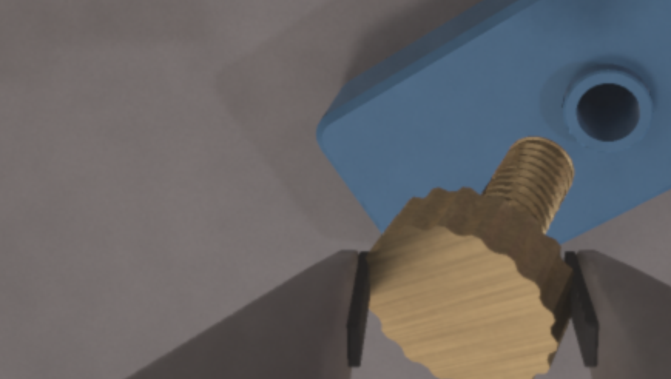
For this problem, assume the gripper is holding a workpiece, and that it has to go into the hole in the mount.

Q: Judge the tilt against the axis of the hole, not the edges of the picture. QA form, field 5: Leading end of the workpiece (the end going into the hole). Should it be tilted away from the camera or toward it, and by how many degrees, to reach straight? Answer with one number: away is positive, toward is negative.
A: 9°
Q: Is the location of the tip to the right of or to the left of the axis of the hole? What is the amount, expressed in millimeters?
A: 10.3 mm left
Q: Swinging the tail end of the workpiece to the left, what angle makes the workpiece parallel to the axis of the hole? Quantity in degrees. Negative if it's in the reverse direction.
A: -18
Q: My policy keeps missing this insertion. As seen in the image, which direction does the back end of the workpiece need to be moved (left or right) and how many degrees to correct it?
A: Right, 18 degrees
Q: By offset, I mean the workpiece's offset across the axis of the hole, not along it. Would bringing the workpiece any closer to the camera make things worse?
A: Yes
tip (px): (541, 164)
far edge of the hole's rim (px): (609, 141)
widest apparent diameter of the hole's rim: 64 px
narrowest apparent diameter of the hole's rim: 58 px
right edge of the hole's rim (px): (640, 111)
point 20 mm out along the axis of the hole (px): (615, 164)
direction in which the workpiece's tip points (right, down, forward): [0.41, -0.44, 0.80]
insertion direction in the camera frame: [0.13, -0.30, 0.95]
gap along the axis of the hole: 24.3 mm
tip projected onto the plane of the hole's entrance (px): (544, 102)
